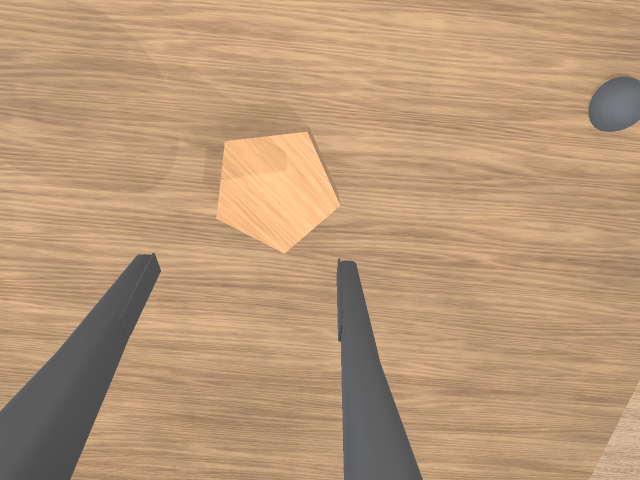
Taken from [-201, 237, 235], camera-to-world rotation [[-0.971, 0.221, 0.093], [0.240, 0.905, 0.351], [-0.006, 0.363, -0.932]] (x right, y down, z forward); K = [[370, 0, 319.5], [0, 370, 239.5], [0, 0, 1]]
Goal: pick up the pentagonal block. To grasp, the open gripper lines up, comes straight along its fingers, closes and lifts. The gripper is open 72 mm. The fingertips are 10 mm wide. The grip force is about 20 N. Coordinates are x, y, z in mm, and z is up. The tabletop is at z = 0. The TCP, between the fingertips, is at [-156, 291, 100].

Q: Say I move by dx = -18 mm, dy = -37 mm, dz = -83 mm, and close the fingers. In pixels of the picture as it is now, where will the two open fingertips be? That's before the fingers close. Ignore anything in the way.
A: [222, 137] and [348, 141]

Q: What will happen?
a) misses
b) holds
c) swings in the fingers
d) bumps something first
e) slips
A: b

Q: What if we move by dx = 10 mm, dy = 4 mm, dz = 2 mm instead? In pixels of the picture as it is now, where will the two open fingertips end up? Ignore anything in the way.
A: [135, 278] and [314, 283]

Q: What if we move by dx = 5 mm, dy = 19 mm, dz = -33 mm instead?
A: [190, 268] and [332, 273]

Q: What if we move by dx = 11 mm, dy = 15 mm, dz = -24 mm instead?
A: [170, 272] and [320, 277]

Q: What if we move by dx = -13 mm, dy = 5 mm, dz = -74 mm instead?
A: [233, 212] and [355, 216]

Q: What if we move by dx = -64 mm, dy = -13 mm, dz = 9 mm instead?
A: [303, 200] and [507, 206]

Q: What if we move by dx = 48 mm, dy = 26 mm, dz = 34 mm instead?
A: [19, 398] and [223, 404]
